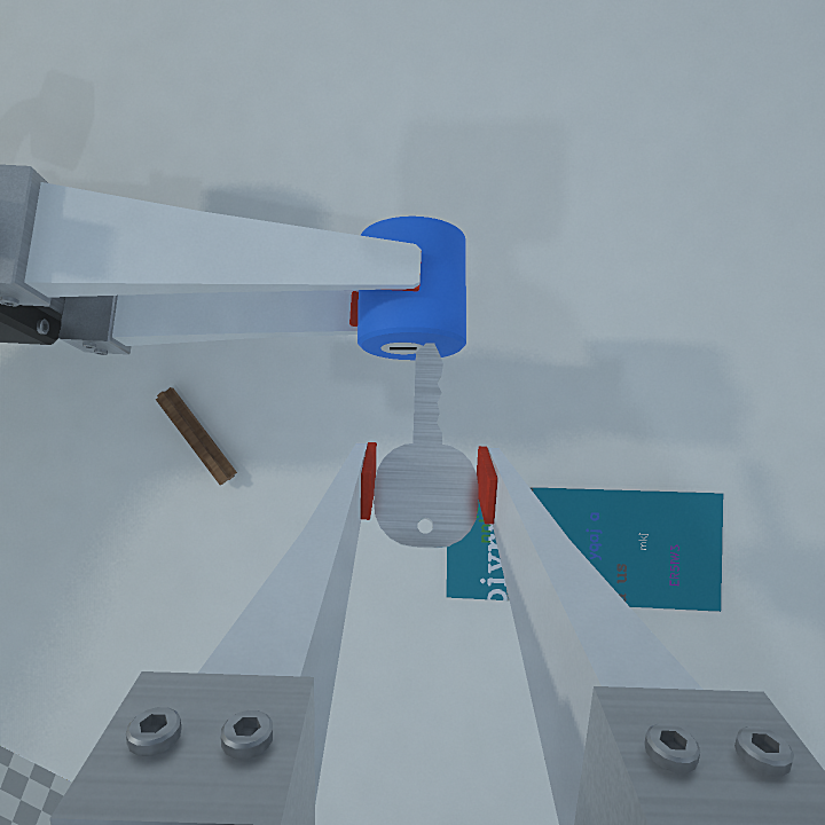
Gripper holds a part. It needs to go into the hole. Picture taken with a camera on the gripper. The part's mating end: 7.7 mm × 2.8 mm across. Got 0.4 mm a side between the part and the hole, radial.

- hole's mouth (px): [403, 348]
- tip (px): [430, 344]
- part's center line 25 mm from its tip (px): [427, 432]
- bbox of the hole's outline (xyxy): [389, 346, 416, 350]
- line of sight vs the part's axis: 68°
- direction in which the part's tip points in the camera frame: [0.03, -0.96, 0.27]
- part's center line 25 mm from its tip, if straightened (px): [429, 434]
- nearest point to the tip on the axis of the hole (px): [403, 361]
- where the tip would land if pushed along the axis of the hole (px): [430, 330]
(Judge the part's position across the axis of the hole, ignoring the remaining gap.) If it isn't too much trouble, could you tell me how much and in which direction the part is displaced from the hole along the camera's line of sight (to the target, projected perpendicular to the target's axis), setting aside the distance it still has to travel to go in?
18.7 mm toward the camera
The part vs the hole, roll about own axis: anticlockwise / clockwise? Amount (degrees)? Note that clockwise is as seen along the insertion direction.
0°
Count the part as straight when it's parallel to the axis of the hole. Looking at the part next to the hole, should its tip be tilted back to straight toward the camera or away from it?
Its tip should be tilted back toward the camera.
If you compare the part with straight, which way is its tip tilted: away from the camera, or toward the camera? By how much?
Away from the camera, 6 degrees
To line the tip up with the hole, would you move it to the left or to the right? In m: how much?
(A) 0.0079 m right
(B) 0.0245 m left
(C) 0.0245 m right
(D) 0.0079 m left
D
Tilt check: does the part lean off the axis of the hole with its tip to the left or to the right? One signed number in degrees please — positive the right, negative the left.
1
